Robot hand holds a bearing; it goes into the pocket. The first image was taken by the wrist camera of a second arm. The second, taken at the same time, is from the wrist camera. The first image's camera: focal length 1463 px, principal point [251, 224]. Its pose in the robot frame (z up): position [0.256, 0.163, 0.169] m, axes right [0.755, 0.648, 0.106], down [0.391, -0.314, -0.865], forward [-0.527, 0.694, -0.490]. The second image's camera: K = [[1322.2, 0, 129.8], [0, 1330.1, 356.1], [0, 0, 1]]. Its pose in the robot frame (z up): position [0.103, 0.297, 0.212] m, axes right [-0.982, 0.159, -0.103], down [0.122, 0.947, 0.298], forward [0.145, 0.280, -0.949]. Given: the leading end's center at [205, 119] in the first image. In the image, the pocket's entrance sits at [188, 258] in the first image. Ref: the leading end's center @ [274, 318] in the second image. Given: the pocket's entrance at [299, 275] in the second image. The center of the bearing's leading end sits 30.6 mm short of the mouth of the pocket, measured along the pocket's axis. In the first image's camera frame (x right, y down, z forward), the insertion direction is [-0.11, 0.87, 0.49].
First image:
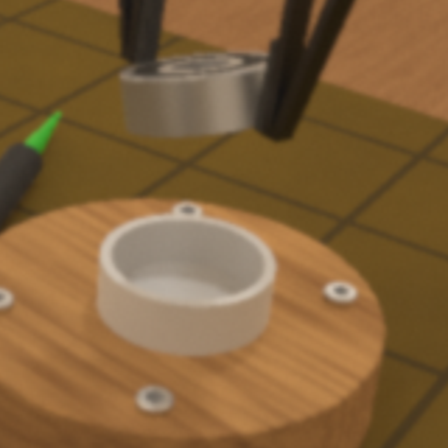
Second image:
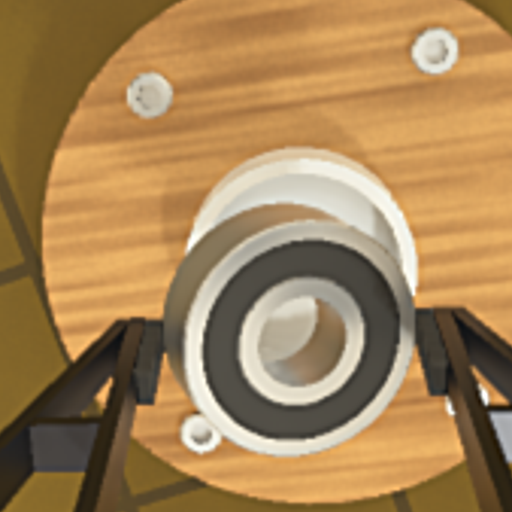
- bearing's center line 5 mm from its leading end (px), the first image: [202, 91]
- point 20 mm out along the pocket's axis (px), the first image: [197, 162]
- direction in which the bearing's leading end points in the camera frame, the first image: [0.10, 0.96, 0.25]
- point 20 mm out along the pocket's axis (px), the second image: [302, 313]
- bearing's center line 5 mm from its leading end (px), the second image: [289, 330]
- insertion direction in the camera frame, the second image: [0.10, -0.30, 0.95]
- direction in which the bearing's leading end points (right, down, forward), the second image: [-0.23, -0.31, 0.92]
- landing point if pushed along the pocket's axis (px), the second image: [274, 259]
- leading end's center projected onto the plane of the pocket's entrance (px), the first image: [190, 269]
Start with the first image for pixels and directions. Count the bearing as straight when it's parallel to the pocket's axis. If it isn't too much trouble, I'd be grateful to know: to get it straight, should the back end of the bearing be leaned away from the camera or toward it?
Toward
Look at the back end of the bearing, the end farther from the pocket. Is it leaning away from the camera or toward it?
Away
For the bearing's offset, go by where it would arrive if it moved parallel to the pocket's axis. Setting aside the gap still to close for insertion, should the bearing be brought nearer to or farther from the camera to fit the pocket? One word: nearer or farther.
farther
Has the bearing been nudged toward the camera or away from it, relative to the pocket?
Toward it
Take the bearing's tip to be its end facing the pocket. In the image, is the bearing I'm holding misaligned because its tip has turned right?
Yes
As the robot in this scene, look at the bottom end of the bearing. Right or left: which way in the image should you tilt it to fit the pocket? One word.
left
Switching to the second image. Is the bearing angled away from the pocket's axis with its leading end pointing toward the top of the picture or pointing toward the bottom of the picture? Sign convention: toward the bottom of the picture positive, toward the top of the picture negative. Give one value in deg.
-1
